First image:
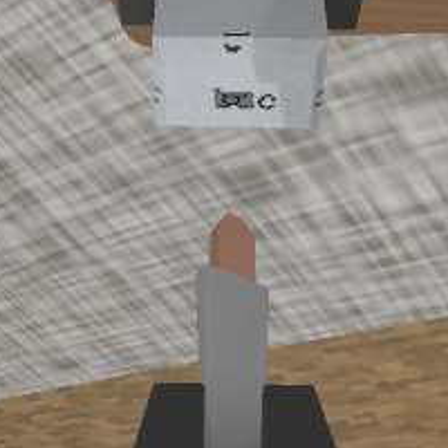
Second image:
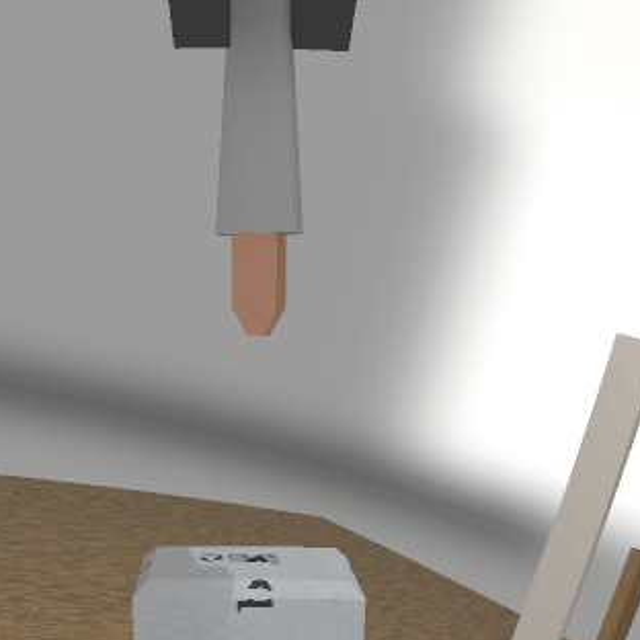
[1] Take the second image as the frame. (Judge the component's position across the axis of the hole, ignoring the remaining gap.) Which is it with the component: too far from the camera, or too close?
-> Too close to the camera, 1.3 mm.
